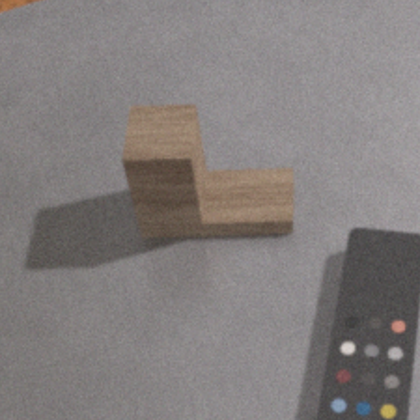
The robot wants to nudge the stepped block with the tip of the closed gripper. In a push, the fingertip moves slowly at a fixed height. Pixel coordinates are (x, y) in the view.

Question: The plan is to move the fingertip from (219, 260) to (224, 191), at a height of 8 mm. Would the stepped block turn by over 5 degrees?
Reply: Yes.
